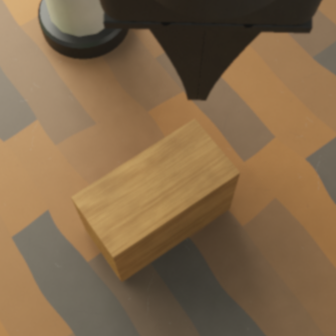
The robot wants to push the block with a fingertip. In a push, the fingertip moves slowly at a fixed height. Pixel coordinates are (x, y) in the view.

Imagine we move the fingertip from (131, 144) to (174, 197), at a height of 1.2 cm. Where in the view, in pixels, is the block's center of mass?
(157, 203)

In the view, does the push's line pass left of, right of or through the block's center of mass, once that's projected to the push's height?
Right of it

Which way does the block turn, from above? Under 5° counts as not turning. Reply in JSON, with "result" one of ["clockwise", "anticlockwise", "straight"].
{"result": "clockwise"}
